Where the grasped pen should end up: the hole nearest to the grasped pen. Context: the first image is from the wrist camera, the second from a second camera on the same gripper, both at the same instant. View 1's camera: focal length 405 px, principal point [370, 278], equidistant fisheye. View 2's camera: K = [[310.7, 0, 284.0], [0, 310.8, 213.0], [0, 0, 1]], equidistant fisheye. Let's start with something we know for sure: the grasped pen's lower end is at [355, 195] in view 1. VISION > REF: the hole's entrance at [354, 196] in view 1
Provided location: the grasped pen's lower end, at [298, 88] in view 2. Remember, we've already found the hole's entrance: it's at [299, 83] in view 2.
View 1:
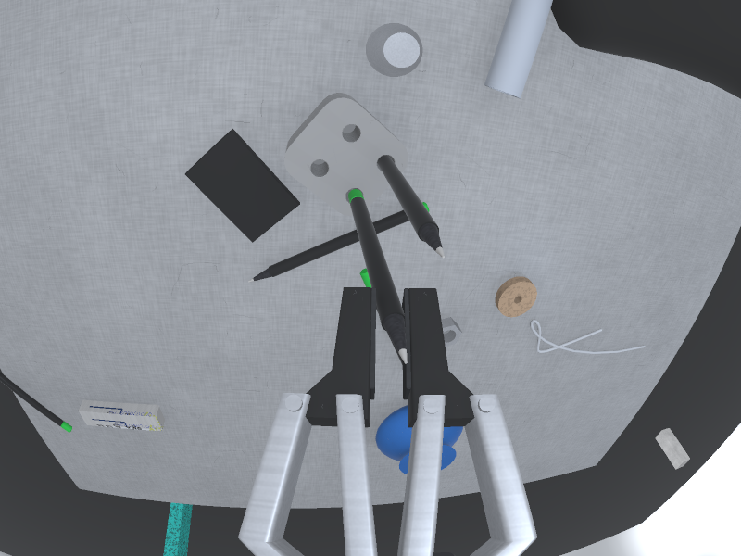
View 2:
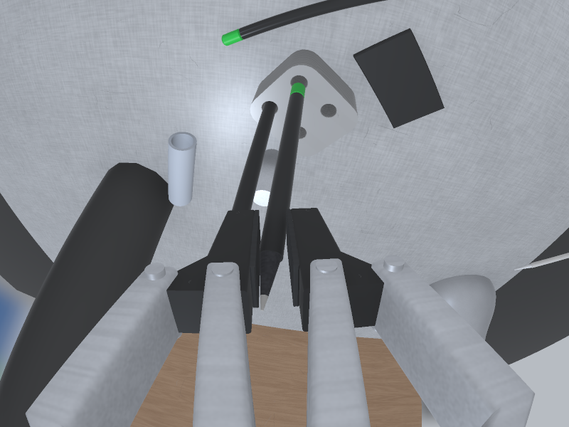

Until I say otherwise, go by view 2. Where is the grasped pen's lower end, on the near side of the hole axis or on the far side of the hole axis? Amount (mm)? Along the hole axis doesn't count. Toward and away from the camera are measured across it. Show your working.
View 2: leading end at [298, 88], hole at [299, 83]
View 1: leading end at [355, 195], hole at [354, 196]
Let g be the gap along the axis, d the offset away from view 2's camera, and s the offset to the right in view 2
s ≈ 0.1 mm
In view 2 it looks 2.8 mm out along the axis: 0.44 g + 0.9 d = 2.8
In view 1 it looks -0.6 mm out along the axis: 0.37 g - 0.87 d - 0.34 s = -0.6
Solving: g = 2.7 mm, d = 1.8 mm
Final answer: 1.8 mm to the far side
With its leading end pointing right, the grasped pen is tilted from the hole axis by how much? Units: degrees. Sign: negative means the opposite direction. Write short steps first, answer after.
Leading end at [298, 88]
50 mm back along its center line: [289, 141]
If it were straight, that would be at [289, 141]
The difference has a component of 0.0 px left
At about 2.37 px/mm, that's 0.0 / 2.37 = 0.0 mm
Its rear end leans asin(0.0 / 50) = 0° that way
Final answer: 0
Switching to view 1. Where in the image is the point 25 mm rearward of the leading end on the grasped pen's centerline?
[360, 213]
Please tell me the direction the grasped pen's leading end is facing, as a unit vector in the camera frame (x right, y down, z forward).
[-0.14, -0.53, 0.84]
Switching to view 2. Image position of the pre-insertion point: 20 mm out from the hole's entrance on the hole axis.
[296, 100]
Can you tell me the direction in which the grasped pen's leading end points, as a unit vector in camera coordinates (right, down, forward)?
[0.11, -0.76, 0.64]
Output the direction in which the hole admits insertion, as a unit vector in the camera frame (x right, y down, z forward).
[0.11, -0.76, 0.64]
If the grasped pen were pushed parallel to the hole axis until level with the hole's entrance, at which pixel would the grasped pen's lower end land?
[298, 85]
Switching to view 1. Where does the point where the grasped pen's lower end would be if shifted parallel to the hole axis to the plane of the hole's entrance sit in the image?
[354, 193]
